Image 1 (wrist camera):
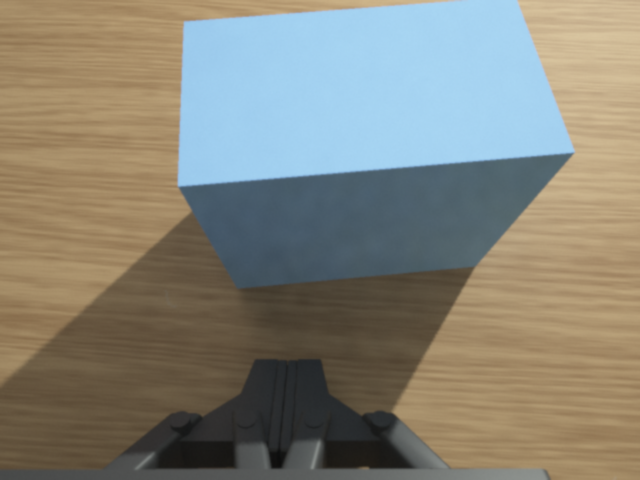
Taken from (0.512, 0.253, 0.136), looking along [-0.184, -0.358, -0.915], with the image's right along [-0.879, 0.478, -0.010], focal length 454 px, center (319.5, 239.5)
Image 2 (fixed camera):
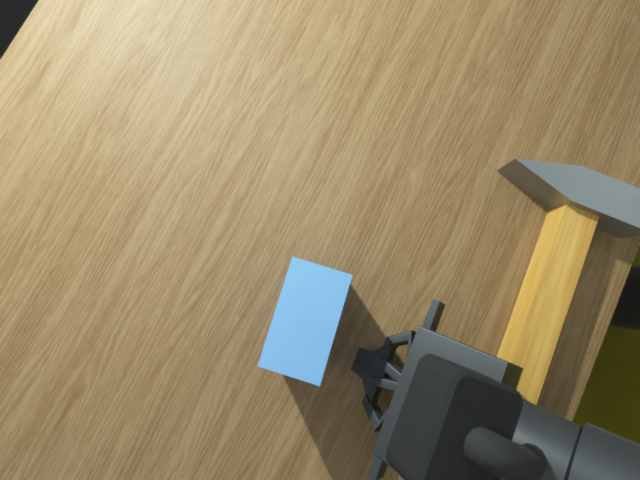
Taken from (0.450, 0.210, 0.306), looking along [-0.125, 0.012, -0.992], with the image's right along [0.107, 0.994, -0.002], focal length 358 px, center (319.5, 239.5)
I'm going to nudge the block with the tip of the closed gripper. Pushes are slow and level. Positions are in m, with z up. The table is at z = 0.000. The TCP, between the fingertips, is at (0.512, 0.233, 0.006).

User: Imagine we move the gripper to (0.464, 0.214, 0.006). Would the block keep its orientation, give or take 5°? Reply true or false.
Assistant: false
